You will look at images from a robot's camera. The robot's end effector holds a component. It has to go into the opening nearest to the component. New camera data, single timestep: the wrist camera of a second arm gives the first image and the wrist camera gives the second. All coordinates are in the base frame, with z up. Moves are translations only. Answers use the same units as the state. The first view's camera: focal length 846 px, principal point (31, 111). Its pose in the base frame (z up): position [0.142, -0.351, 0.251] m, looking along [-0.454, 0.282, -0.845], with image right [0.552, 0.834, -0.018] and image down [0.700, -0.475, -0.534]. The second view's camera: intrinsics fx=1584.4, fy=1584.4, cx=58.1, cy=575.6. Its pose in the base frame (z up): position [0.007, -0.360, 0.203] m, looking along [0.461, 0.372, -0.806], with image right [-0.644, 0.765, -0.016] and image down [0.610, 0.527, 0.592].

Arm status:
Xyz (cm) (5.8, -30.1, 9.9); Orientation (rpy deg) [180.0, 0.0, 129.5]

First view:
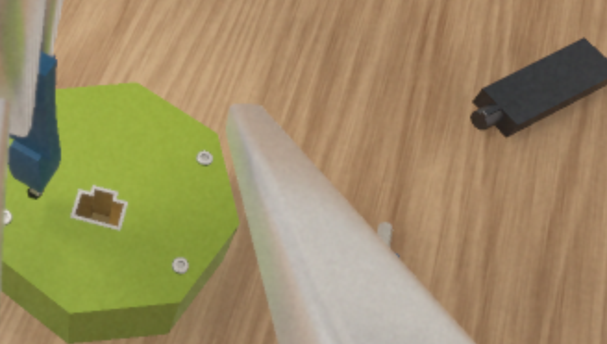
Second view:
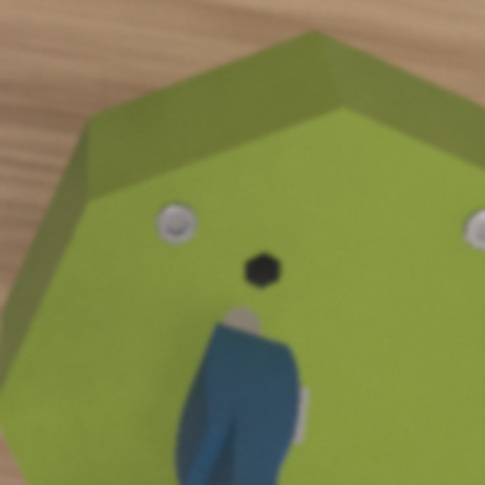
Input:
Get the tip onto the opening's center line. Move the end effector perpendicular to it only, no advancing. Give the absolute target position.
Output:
(5.5, -30.0, 9.9)
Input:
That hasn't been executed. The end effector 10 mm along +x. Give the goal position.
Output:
(6.8, -30.1, 9.9)
